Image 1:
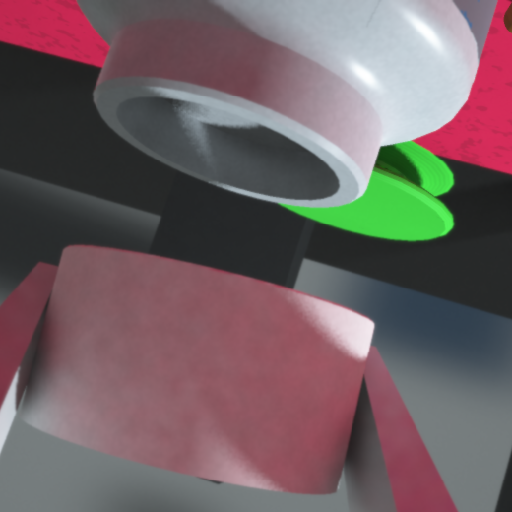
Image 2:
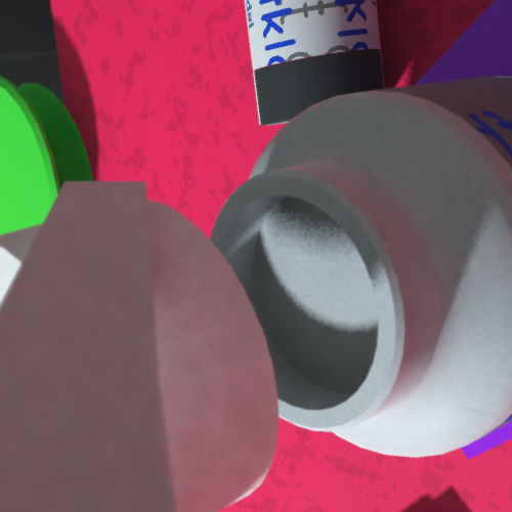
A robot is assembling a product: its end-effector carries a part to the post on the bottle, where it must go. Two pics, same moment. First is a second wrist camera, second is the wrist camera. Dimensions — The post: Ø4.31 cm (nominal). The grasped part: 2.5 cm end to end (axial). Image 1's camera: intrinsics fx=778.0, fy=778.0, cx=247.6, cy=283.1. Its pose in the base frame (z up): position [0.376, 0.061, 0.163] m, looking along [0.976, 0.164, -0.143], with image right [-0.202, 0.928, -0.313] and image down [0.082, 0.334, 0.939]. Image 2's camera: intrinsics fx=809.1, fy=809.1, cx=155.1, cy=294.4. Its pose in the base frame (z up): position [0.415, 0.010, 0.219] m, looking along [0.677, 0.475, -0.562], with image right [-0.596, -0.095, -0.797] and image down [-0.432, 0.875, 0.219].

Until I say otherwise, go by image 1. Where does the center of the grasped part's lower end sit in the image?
(219, 288)
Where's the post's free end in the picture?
(227, 153)
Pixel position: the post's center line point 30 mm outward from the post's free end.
(162, 341)
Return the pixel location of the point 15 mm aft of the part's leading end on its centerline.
(196, 383)
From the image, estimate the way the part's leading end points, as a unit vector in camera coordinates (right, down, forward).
[0.23, -0.97, 0.11]
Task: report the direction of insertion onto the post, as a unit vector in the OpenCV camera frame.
[0.31, -0.94, 0.14]
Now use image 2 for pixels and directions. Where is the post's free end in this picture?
(289, 304)
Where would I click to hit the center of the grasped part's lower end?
(171, 351)
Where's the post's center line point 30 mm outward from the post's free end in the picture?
(138, 352)
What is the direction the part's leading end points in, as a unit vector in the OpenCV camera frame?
[0.81, -0.29, 0.51]
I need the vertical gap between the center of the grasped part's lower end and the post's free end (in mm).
19.1
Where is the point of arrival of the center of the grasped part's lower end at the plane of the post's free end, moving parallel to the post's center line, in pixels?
(260, 322)
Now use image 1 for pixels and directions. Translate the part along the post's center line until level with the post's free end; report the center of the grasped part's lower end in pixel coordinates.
(258, 175)
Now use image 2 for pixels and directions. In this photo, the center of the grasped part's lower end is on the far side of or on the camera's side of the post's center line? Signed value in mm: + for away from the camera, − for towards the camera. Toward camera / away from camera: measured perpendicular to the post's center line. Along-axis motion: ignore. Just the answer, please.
8.0
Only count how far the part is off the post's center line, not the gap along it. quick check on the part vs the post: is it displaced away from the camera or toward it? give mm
away from the camera, 8.0 mm
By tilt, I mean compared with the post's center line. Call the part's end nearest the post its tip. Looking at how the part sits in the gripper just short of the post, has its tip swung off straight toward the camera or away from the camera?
Its tip has swung 4° toward the camera.
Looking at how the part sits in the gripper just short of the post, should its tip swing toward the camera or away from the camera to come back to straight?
Its tip should swing 4° away from the camera.
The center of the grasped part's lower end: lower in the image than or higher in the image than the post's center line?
Lower
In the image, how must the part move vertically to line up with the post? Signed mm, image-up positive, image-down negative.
+1.4 mm
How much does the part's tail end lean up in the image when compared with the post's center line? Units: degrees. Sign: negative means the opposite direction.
-3
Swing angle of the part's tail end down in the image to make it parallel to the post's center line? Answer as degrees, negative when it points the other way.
-3
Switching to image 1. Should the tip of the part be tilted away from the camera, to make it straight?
Yes
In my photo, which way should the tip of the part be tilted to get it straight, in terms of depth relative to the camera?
Away from the camera
